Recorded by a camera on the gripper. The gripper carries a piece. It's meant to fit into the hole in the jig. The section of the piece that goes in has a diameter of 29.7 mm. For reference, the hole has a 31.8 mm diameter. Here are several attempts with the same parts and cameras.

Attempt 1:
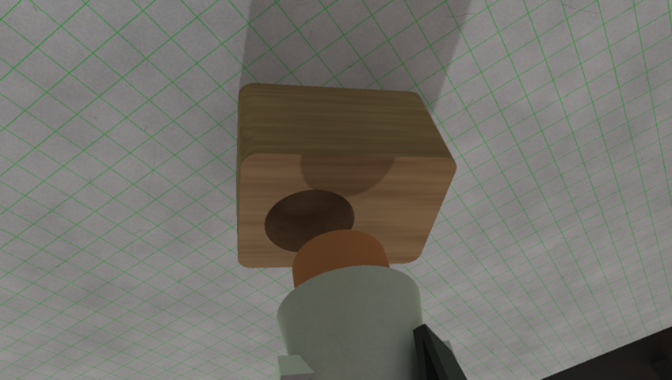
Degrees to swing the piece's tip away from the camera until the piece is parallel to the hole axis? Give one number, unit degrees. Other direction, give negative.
0

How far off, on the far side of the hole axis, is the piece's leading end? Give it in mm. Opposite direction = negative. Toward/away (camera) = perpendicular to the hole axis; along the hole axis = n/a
-3.2
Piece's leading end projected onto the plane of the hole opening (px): [328, 213]

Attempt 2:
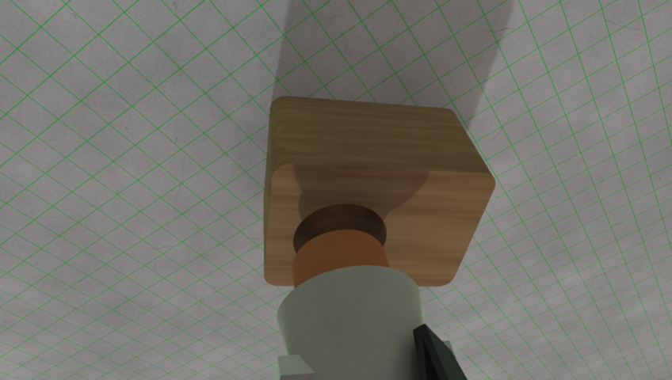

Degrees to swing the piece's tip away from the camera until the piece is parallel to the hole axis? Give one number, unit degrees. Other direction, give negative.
+4

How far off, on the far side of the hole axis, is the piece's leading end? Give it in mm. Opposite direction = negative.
-2.5
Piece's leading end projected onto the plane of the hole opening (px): [334, 235]

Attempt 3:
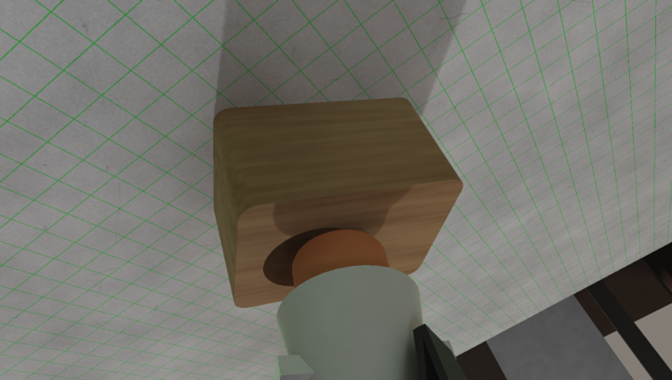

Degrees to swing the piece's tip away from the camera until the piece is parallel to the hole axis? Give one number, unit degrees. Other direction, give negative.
-8

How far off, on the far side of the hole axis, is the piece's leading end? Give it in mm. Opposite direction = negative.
-1.6
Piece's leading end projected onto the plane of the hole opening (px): [333, 247]

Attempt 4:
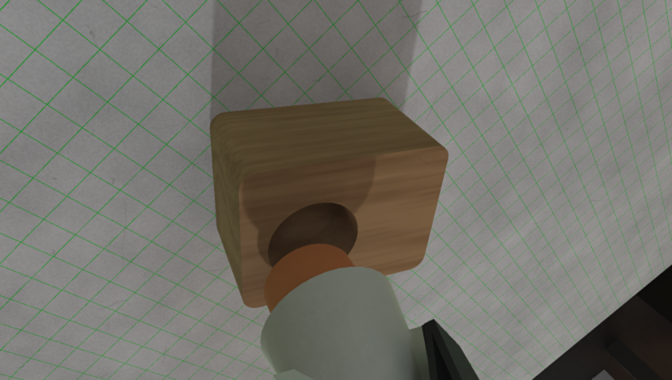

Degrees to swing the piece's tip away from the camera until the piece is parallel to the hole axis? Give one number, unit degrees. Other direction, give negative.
0

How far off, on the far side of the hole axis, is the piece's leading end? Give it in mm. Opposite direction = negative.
+3.3
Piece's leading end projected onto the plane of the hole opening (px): [297, 260]

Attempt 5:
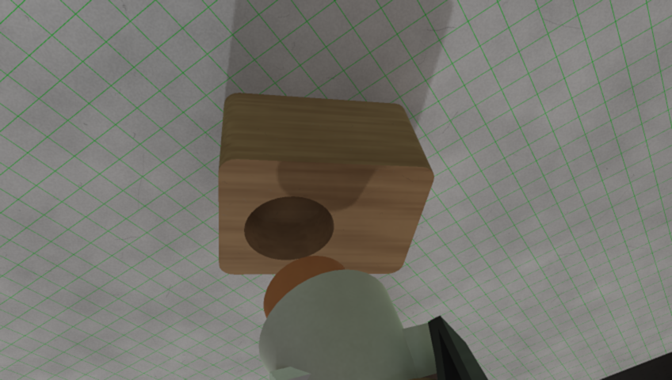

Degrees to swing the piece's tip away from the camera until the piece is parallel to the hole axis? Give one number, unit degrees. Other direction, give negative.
-14

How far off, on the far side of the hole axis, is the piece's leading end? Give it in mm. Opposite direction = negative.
+5.5
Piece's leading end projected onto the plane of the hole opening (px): [300, 239]

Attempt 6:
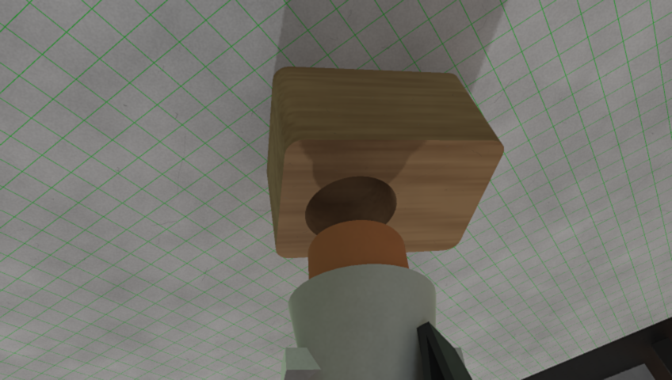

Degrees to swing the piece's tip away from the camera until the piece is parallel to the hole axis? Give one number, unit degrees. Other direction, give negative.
+4

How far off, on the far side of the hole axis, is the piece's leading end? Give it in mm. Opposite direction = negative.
-3.4
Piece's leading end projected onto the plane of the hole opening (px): [344, 205]
